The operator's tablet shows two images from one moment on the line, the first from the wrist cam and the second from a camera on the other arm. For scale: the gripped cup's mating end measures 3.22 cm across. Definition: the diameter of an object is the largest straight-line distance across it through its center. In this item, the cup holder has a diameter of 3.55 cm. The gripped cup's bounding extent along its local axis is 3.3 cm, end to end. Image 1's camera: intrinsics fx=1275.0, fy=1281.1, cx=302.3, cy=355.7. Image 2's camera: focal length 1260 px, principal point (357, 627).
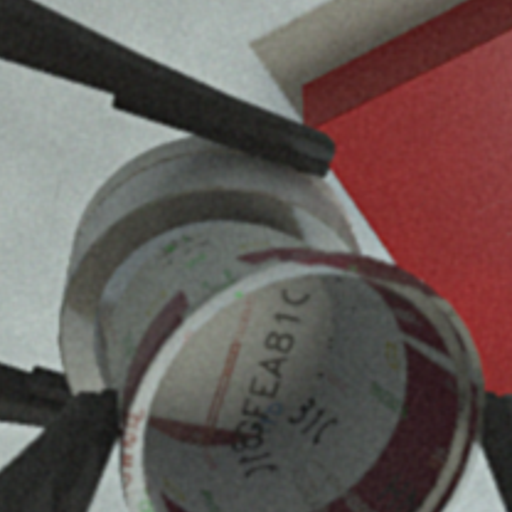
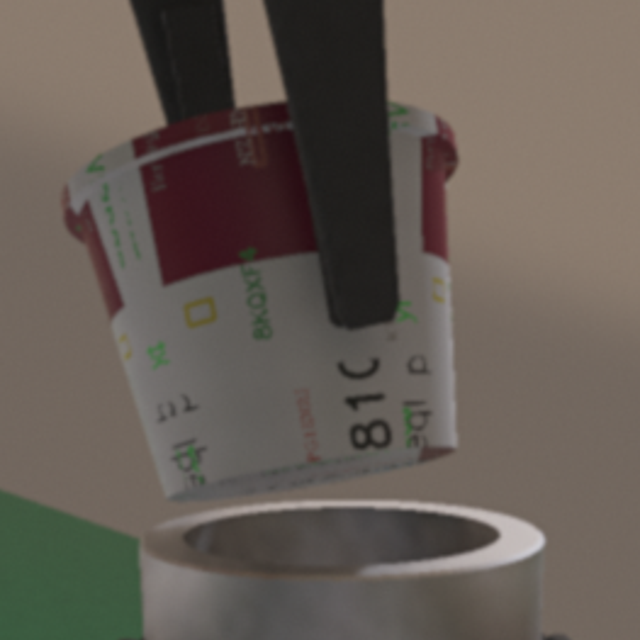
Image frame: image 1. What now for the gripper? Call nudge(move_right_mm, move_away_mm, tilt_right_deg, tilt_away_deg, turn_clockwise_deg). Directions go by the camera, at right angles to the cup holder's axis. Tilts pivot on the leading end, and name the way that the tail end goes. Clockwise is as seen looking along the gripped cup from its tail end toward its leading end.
nudge(-0.7, 3.2, -15, 4, 0)
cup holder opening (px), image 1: (221, 340)
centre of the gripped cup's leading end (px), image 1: (226, 340)
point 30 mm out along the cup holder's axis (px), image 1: (230, 454)
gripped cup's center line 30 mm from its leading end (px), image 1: (305, 433)
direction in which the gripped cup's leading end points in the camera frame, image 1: [-0.35, -0.36, 0.87]
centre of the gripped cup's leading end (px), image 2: (312, 475)
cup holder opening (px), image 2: (342, 532)
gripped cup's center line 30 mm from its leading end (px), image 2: (264, 203)
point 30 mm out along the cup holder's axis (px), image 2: (339, 253)
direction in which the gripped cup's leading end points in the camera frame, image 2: [0.17, 0.98, 0.04]
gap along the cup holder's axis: 6.6 mm
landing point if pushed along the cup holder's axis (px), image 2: (313, 533)
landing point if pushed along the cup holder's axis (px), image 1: (224, 319)
